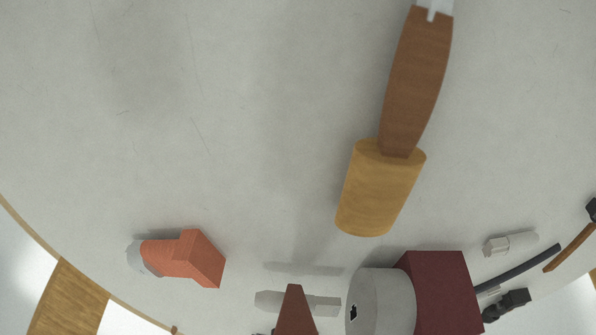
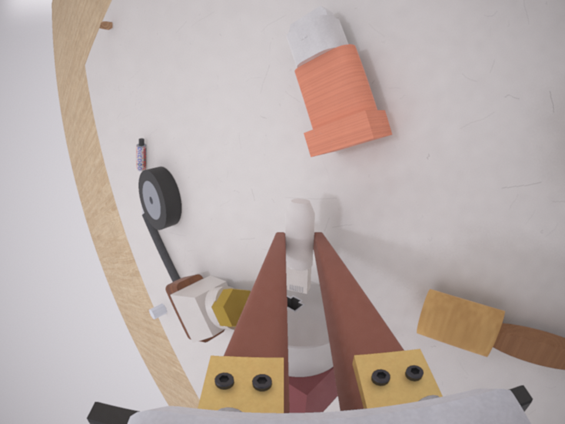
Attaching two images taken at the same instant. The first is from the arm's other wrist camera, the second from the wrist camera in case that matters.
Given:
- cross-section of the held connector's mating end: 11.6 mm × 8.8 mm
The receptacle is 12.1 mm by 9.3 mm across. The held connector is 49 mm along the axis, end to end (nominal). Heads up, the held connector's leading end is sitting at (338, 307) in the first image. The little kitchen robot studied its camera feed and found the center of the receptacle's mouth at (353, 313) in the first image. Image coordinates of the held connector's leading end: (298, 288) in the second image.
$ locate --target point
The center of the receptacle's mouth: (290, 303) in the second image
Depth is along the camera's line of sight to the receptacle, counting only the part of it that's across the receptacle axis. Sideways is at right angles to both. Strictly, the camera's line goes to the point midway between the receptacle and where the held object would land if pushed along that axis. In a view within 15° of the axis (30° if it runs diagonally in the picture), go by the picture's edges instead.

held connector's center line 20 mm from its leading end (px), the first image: (305, 305)
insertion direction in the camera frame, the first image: [0.99, 0.13, 0.04]
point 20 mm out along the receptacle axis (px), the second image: (291, 273)
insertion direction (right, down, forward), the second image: [-0.01, 0.93, 0.37]
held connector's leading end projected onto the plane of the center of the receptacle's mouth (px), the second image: (297, 302)
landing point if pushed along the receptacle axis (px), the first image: (354, 307)
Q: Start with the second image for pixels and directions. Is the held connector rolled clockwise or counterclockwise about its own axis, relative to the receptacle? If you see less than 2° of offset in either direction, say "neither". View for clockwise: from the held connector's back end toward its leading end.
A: counterclockwise
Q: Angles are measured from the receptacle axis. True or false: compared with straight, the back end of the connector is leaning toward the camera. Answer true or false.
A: false
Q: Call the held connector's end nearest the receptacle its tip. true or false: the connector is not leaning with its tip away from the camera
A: true
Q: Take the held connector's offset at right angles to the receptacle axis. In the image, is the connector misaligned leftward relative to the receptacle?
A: No
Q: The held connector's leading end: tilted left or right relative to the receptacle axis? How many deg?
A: 0.5° right
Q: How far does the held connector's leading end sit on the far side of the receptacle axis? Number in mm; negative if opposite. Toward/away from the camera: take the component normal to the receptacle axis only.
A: 0.6
